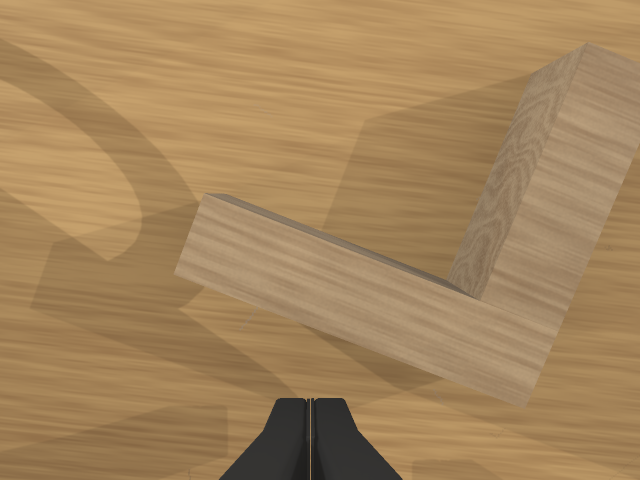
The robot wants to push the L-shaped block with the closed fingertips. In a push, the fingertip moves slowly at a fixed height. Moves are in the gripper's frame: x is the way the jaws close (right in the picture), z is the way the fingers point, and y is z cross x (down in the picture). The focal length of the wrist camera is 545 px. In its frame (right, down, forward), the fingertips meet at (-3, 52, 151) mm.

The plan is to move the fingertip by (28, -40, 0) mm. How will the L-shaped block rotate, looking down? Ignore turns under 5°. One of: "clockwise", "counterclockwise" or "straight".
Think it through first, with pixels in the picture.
The push goes from (310, 427) to (415, 282).
In the picture, it goes mostly up.
The center of mass is at (437, 249). Projected to the push's height, it's at (442, 251).
The push's line passes through the center of mass.
Pushing up, through the center of mass, slides it with almost no turn.
Answer: straight

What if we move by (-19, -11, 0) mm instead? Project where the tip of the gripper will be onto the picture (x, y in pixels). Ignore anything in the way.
(239, 388)
